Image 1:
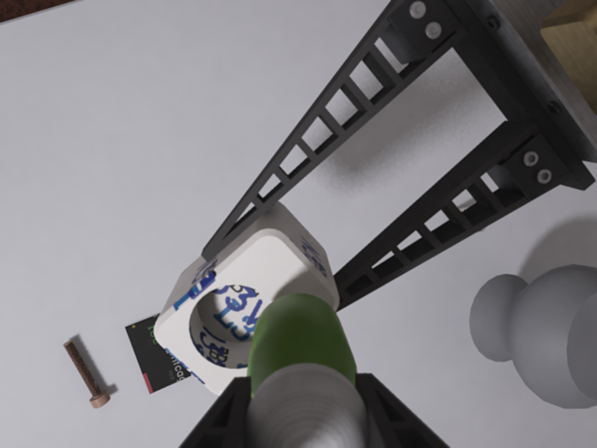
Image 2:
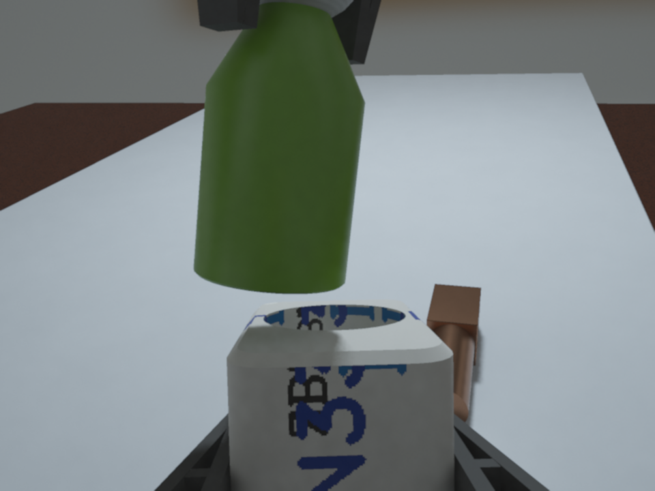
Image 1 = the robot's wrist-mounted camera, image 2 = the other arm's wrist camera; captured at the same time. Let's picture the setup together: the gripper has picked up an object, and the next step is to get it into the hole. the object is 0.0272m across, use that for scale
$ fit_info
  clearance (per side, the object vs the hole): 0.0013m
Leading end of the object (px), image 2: (270, 275)
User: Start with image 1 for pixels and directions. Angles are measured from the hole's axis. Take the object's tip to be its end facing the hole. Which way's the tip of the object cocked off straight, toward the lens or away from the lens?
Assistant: Away
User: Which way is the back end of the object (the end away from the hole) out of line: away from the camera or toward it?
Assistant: Toward it
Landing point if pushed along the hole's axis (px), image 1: (297, 321)
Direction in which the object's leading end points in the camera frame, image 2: [-0.10, 0.98, 0.15]
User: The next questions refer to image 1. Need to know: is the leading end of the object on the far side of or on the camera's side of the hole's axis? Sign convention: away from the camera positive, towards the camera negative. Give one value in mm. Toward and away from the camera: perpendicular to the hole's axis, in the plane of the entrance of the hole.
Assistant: -3
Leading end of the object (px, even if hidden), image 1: (298, 336)
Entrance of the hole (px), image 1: (235, 327)
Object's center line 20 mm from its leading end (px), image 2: (280, 164)
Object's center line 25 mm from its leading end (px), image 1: (301, 367)
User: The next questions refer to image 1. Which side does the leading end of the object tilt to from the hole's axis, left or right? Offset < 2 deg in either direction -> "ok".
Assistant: ok
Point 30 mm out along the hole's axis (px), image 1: (226, 378)
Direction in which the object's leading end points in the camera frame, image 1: [-0.03, -0.11, 0.99]
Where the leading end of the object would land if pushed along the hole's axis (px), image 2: (272, 333)
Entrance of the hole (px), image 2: (334, 315)
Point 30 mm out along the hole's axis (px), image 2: (331, 172)
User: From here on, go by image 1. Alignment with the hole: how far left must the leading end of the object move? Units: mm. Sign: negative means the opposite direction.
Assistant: 20
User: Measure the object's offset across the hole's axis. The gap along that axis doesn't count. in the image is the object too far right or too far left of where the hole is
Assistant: too far right
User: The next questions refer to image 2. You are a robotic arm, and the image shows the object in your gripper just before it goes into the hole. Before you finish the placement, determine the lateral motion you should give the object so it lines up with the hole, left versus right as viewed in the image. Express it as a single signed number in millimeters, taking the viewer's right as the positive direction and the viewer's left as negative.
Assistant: +12 mm
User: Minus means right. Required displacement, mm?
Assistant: -12 mm
